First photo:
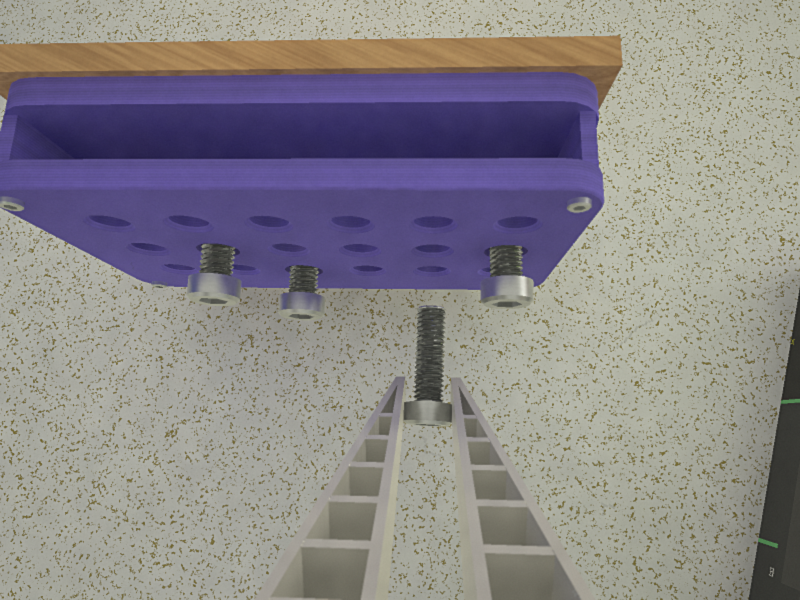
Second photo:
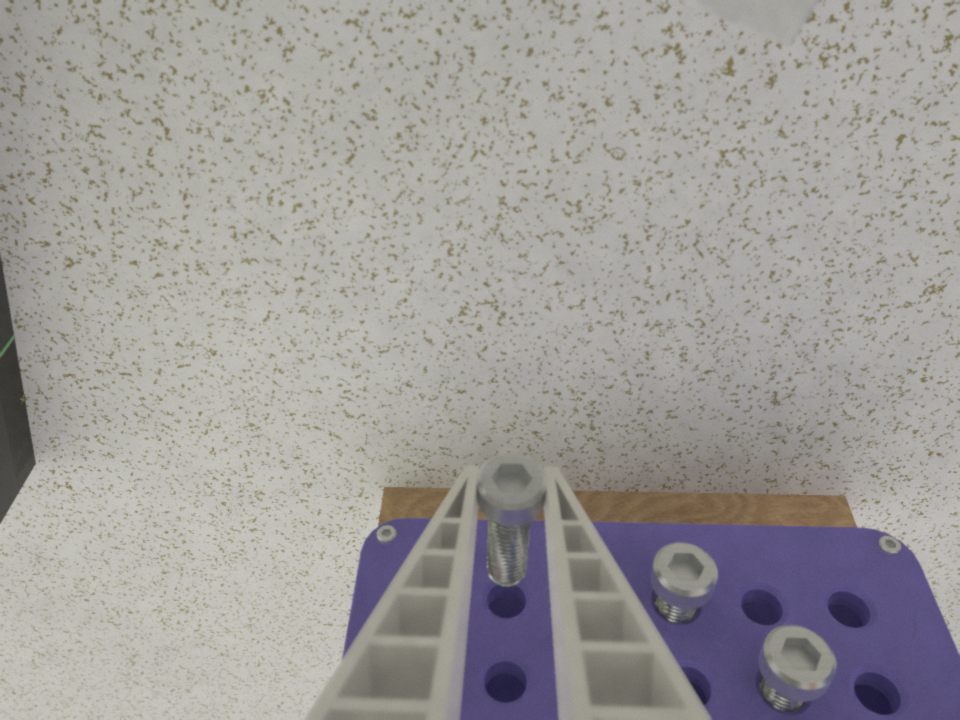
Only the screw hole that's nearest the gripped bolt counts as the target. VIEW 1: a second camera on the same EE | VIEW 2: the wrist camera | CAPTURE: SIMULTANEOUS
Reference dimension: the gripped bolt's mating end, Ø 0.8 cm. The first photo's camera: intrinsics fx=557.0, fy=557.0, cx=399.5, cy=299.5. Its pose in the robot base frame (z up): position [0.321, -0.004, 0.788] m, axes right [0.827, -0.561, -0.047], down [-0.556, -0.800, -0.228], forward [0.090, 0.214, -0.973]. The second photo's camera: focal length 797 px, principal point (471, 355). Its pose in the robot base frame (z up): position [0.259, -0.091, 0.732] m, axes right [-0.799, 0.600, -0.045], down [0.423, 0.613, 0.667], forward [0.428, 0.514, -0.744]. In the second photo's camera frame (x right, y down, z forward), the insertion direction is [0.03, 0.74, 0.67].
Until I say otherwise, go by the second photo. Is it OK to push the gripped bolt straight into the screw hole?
No. Swing the gripped bolt's rear end 3 degrees farther from the camera, pivoting on its tip. Then push it straight in.
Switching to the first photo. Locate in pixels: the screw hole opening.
(431, 271)
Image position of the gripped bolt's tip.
(431, 308)
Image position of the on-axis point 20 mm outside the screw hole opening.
(431, 344)
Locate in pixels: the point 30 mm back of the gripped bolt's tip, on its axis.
(427, 422)
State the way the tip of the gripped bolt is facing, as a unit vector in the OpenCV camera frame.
[0.05, -0.96, 0.27]
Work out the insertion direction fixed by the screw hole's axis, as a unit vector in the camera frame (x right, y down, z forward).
[0.02, -0.97, 0.23]
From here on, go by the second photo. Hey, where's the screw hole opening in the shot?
(506, 597)
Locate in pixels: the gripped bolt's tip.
(506, 569)
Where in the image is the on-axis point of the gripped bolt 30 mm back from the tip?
(511, 479)
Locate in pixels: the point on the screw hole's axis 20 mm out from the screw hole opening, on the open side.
(506, 541)
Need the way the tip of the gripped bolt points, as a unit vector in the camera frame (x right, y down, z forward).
[0.00, 0.71, 0.70]
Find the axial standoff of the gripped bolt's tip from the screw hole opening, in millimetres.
10.4 mm
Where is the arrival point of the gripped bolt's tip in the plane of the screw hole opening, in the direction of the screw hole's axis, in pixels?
(506, 597)
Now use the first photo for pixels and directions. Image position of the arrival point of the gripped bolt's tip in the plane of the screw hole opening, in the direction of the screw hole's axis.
(431, 271)
